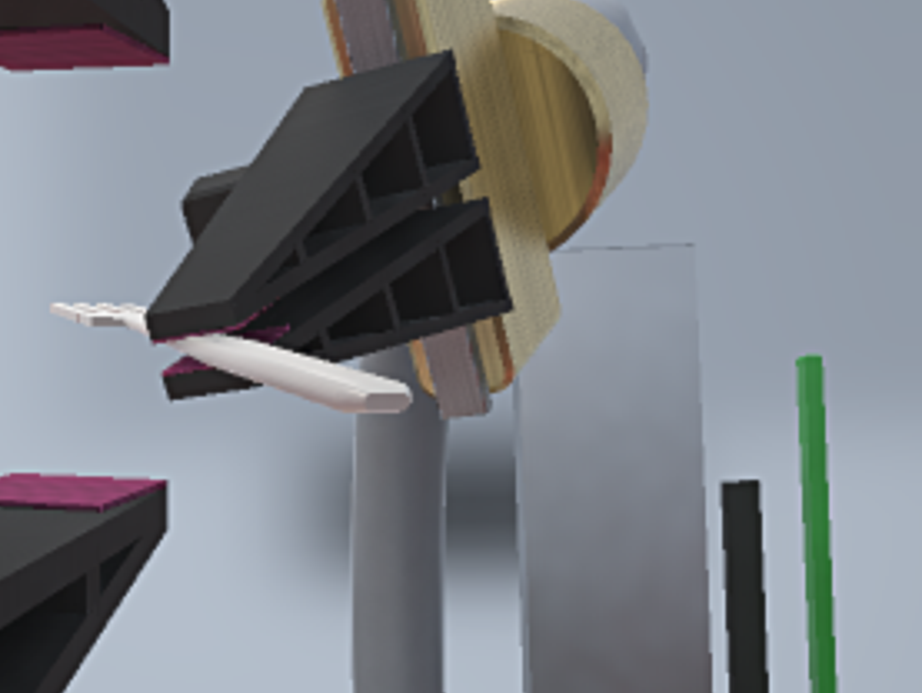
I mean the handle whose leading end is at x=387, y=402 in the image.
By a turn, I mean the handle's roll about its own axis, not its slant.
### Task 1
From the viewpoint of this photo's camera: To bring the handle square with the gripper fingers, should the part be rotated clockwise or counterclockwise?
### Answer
Counterclockwise
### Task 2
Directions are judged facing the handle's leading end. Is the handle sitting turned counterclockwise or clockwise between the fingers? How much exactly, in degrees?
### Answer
Clockwise, 19°
